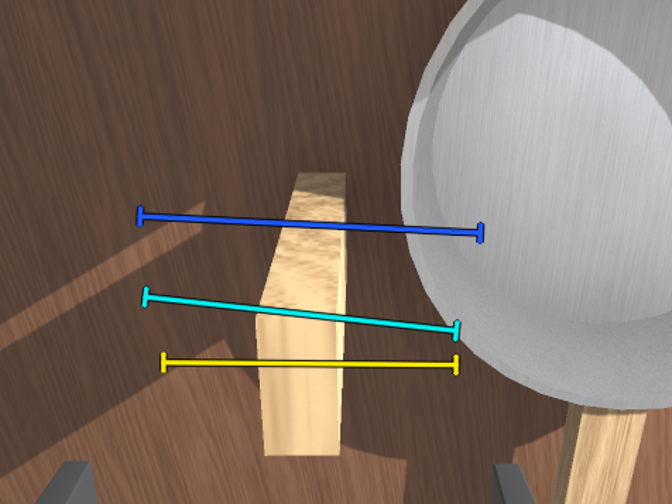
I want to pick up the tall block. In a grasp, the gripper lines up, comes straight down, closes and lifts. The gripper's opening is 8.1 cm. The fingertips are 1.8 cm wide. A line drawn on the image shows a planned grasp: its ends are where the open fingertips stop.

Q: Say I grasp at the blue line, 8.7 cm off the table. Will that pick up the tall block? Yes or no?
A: No
